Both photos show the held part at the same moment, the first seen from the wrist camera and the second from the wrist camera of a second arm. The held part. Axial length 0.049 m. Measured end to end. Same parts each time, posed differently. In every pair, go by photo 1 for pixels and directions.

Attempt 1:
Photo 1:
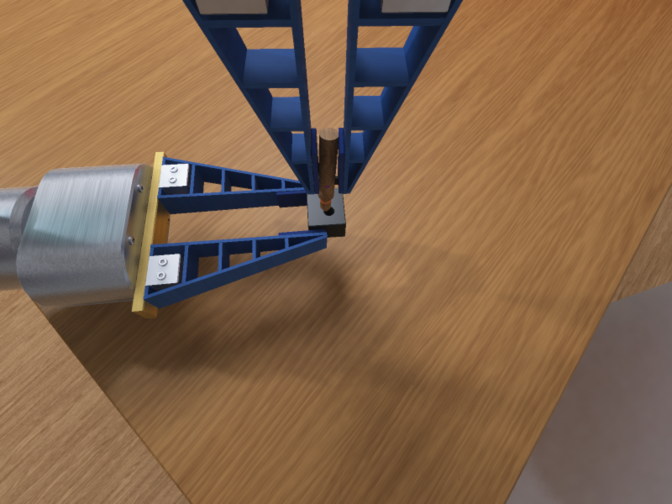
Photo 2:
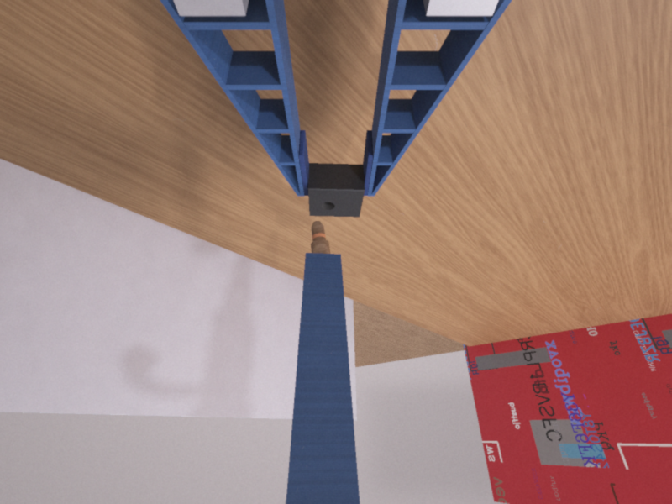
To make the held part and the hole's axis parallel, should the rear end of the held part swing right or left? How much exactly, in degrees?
Left, 4°

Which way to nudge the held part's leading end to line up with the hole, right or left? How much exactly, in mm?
Right, 2.2 mm

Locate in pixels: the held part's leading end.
[325, 208]

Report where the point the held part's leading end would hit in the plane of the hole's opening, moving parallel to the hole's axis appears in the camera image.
[325, 218]

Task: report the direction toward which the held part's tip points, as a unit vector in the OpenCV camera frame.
[-0.06, 0.54, 0.84]

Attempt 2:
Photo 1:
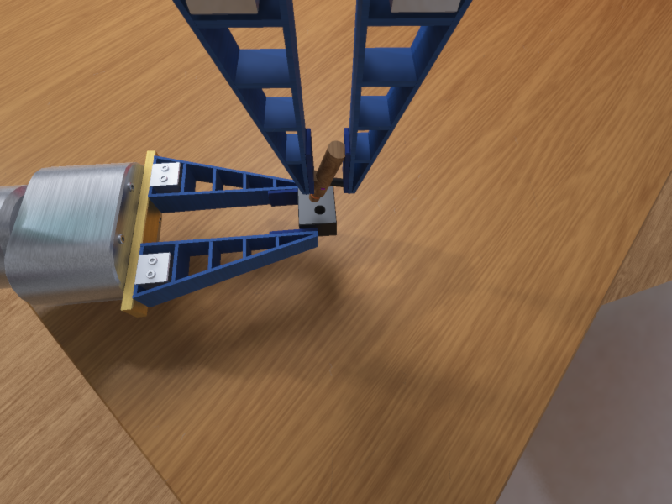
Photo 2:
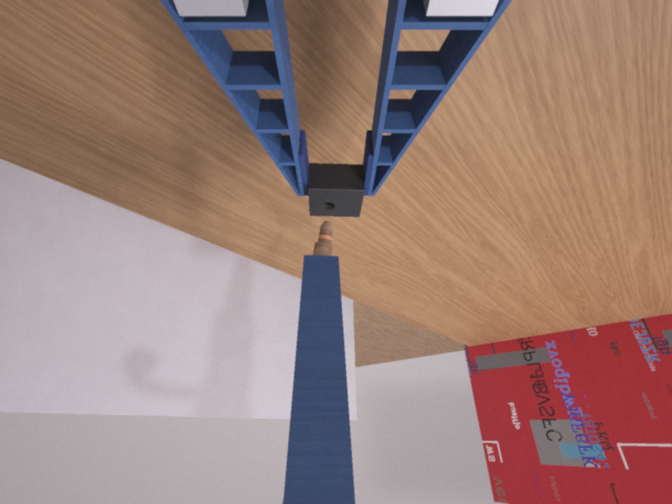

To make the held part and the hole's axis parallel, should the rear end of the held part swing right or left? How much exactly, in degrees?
Left, 15°

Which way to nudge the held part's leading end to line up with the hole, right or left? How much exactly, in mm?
Right, 3.3 mm

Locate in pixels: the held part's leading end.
[313, 199]

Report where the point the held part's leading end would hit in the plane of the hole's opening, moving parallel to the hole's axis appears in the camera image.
[314, 210]

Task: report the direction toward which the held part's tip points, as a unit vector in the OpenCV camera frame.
[-0.28, 0.28, 0.92]
